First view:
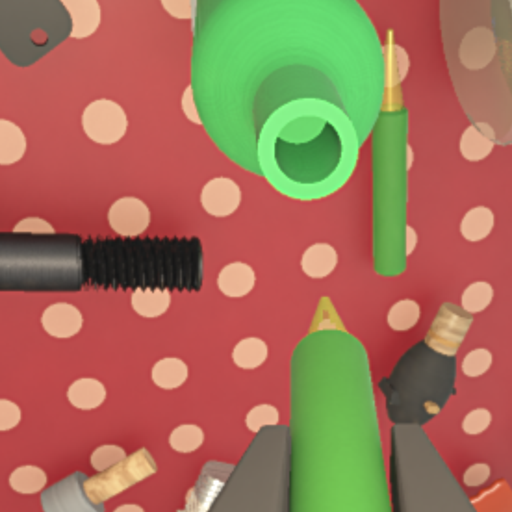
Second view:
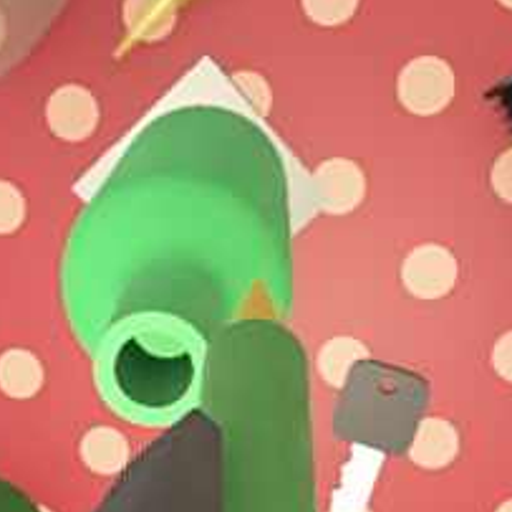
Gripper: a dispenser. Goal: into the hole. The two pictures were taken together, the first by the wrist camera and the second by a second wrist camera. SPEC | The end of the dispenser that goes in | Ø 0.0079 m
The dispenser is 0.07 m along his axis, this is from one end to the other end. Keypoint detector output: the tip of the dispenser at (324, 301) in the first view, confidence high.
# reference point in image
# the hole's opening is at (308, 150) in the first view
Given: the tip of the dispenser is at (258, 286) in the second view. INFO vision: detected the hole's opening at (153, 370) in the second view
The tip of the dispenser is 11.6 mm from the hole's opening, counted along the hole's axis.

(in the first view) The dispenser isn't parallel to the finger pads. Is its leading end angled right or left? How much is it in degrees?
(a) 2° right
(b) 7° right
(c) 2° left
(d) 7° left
c

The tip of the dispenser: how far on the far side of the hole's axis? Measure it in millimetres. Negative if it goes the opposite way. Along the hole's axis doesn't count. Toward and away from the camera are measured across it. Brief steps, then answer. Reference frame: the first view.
The first view: leading end at (324, 301), hole at (308, 150)
The second view: leading end at (258, 286), hole at (153, 370)
Let g be the gap along the axis, d the offset away from the first view's camera, and s the offset to the right in the first view
s ≈ -3.1 mm
In the first view it looks 21.4 mm out along the axis: 0.31 g + 0.95 d + 0.03 s = 21.4
In the second view it looks -12.0 mm out along the axis: 0.34 g - 0.89 d - 0.29 s = -12.0
Solving: g = 11.5 mm, d = 18.9 mm
Answer: +18.9

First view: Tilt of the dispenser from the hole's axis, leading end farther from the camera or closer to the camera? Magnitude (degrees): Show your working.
If it were straight, the dispenser would be seen about 28° from end-on
It's seen about 23° from end-on
Its rear end leans 28 - 23 = 5° closer to the camera, so its leading end points farther from the camera
Answer: farther, 5°

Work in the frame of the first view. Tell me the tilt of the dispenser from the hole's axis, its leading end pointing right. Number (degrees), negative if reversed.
+3
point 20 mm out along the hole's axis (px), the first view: (321, 199)
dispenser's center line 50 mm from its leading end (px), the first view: (338, 494)
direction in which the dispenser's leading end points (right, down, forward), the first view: [-0.03, -0.52, 0.85]
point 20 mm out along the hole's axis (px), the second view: (136, 431)
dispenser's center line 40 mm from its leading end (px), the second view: (252, 469)
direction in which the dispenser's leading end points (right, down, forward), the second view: [0.05, -0.51, 0.86]
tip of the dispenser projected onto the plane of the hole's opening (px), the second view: (259, 260)
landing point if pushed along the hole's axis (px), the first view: (317, 268)
